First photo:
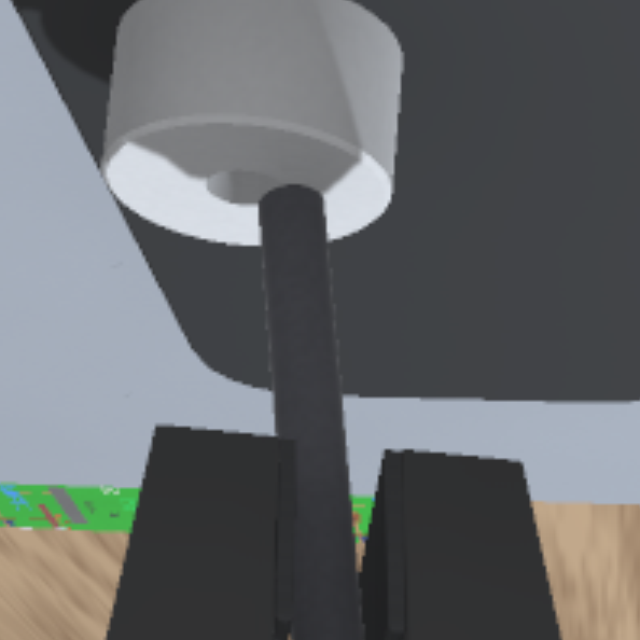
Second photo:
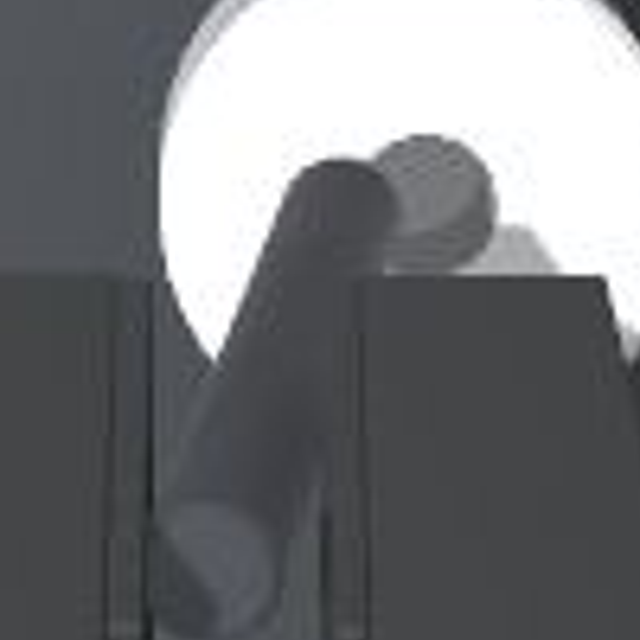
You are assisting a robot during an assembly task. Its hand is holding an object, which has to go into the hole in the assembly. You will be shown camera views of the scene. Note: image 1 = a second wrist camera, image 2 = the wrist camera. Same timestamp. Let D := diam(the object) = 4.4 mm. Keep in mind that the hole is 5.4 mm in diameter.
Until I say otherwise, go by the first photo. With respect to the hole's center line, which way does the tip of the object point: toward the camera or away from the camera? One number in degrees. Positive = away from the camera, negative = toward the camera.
7
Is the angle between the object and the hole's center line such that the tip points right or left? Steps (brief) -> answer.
Tip at (290, 200)
30 mm back along its center line: (326, 621)
If it were straight, that would be at (250, 638)
The difference has a component of 72.9 px right
At about 16.16 px/mm, that's 72.9 / 16.16 = 4.5 mm
Its rear end leans asin(4.5 / 30) = 9° that way, so its tip points left
Answer: Left
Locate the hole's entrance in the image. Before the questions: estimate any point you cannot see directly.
(246, 188)
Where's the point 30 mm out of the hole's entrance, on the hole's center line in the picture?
(202, 625)
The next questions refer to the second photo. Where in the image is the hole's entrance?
(424, 206)
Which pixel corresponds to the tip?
(342, 213)
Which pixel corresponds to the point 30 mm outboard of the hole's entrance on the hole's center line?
(476, 387)
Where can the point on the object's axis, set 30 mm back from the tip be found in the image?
(229, 518)
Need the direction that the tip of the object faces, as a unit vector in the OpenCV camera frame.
[0.16, -0.37, 0.92]
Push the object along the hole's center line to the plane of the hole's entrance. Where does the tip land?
(341, 210)
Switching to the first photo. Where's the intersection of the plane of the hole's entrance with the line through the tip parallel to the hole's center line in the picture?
(291, 192)
